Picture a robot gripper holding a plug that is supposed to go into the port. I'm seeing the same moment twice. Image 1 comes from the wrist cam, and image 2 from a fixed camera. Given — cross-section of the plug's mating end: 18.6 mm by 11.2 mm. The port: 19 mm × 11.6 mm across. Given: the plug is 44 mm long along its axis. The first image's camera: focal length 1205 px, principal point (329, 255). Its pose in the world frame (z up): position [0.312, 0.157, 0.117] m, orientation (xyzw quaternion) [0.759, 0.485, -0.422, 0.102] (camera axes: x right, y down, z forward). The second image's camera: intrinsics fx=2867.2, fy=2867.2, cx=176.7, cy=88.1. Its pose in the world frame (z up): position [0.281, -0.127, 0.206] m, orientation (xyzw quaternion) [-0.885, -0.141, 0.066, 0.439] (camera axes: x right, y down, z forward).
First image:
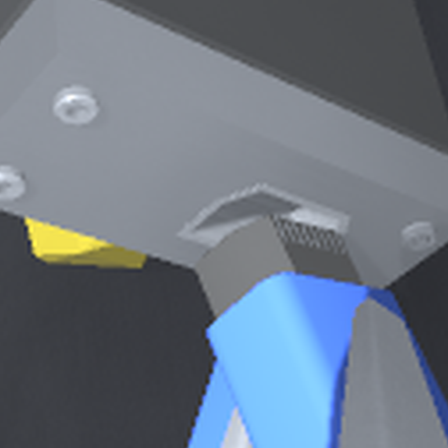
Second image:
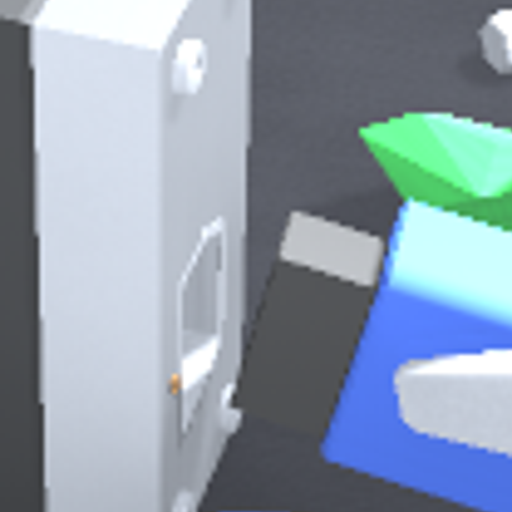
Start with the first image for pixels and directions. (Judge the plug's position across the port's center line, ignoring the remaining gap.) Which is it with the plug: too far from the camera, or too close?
Too close to the camera, 3.6 mm.
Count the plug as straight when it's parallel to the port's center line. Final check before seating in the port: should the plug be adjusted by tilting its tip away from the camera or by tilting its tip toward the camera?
It should be adjusted by tilting its tip 5° away from the camera.
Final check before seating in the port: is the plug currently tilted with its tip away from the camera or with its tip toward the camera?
It is tilted with its tip 5° toward the camera.
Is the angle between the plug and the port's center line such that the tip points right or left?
left
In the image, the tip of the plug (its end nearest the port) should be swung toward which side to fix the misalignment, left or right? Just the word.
right
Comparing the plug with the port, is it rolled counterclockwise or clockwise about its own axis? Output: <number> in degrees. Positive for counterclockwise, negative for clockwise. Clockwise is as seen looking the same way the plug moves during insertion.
-5
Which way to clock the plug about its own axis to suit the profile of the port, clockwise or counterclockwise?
counterclockwise
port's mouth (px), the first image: (274, 229)
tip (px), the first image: (274, 247)
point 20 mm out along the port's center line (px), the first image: (298, 361)
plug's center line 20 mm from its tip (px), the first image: (334, 383)
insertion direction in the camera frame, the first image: [-0.17, -0.82, 0.54]
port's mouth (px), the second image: (201, 323)
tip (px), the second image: (263, 297)
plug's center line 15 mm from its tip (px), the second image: (416, 346)
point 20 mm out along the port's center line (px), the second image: (408, 369)
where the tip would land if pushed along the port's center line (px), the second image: (208, 285)
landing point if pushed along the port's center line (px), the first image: (268, 213)
